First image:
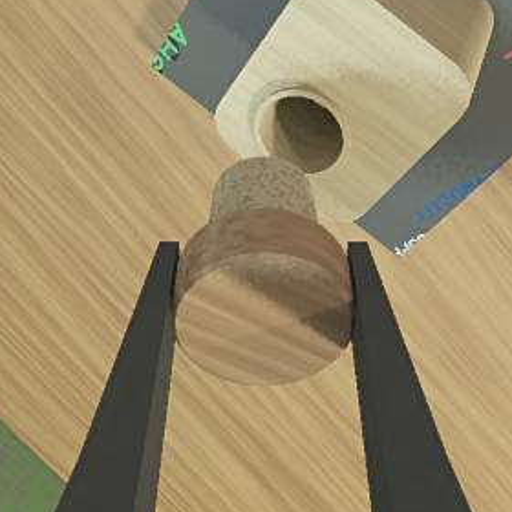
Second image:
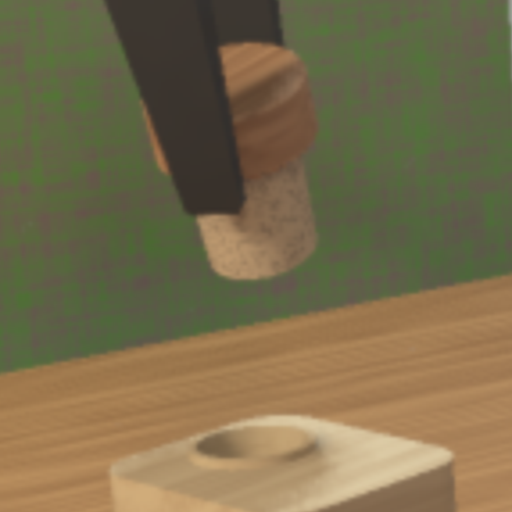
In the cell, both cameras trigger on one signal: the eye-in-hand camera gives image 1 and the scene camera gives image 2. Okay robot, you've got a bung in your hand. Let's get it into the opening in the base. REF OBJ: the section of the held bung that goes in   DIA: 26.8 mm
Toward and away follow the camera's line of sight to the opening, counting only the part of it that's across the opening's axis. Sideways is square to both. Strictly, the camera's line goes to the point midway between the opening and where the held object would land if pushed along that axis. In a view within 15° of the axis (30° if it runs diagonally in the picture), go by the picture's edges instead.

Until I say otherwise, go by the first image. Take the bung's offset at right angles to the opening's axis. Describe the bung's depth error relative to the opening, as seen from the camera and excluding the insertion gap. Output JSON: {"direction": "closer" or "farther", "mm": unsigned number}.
{"direction": "closer", "mm": 10.1}

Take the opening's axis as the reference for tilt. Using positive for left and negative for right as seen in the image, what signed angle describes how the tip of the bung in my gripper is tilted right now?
19°

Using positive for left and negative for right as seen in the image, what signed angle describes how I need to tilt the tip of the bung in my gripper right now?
-19°

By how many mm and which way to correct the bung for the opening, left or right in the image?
0.9 mm left
